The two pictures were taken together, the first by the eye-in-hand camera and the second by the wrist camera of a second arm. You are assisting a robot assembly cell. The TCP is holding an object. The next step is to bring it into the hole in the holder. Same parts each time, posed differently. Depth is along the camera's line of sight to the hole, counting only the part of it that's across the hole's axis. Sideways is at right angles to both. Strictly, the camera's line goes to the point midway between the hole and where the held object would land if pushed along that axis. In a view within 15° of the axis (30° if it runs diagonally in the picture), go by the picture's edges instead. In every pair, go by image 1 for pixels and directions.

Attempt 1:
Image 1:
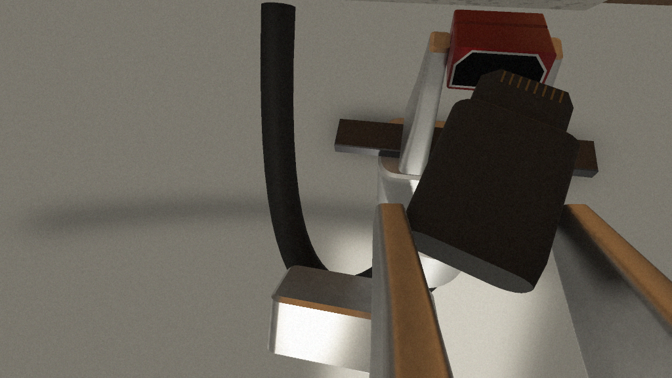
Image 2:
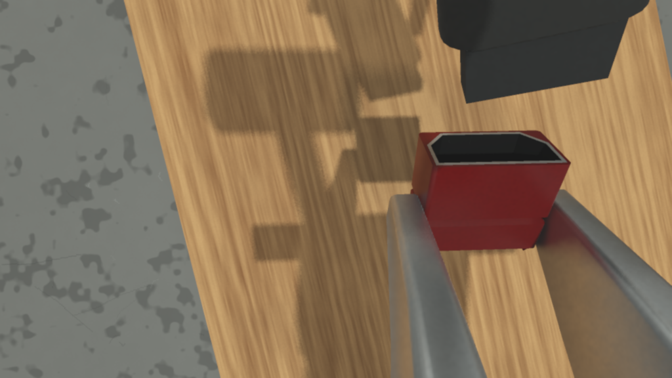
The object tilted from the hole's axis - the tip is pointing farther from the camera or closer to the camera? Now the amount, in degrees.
closer, 8 deg
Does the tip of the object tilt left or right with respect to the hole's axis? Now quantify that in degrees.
right, 22 deg
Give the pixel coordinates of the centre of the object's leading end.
[525, 92]

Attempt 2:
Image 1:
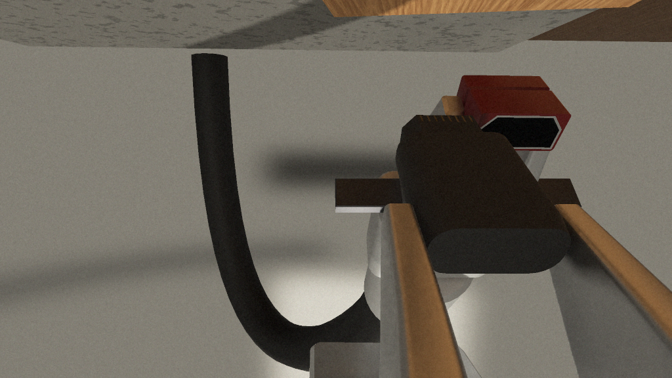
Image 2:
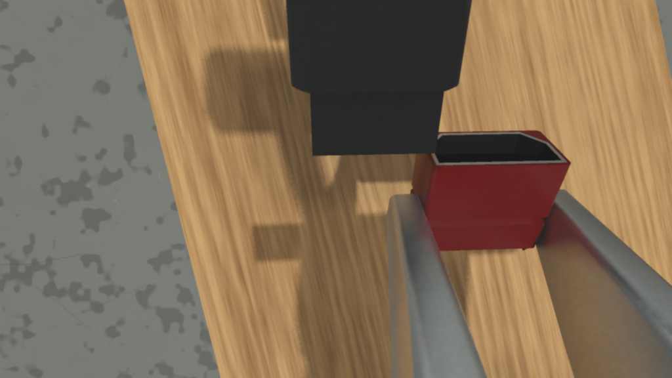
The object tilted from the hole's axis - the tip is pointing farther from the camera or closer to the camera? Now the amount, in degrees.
farther, 5 deg
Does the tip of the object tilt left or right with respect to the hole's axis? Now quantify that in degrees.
left, 3 deg
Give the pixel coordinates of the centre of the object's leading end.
[440, 130]

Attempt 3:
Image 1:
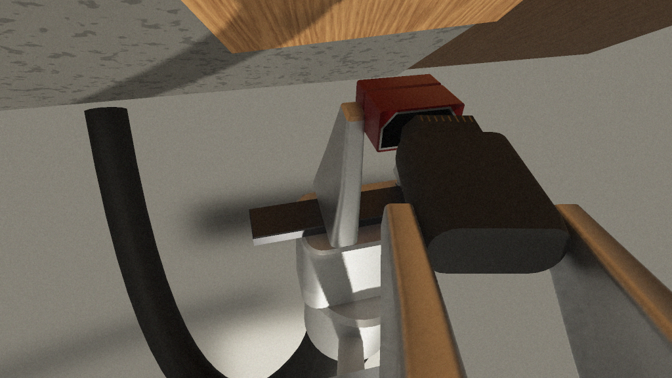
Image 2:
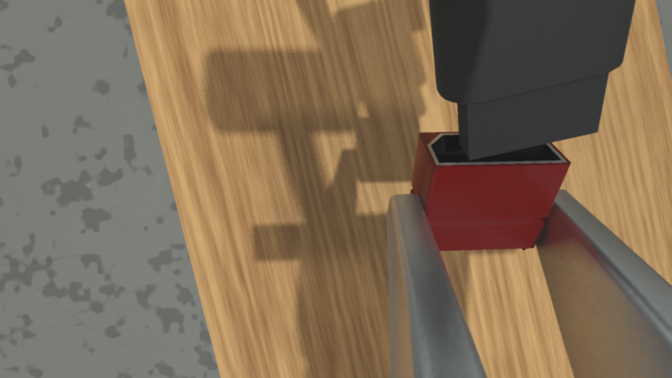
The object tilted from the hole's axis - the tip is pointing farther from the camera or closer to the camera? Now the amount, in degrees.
farther, 10 deg
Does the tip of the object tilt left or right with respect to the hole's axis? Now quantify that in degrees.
right, 10 deg
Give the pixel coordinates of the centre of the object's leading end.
[440, 130]

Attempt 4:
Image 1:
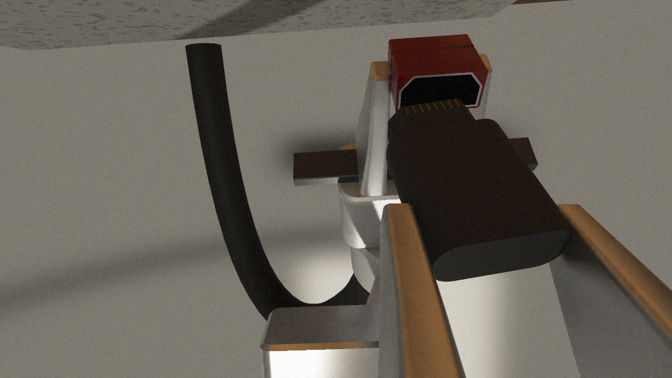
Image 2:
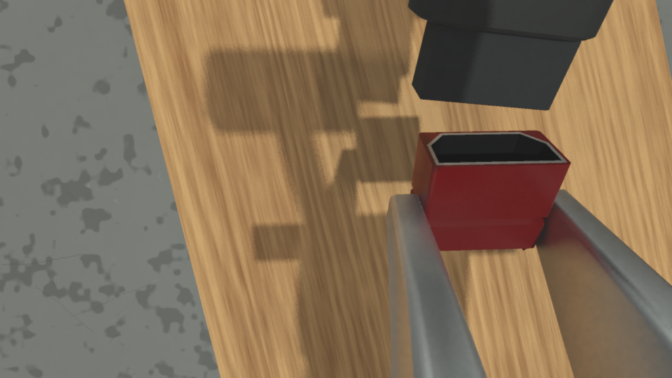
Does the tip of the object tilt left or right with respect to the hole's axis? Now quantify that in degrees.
left, 6 deg
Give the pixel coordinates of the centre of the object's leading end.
[427, 117]
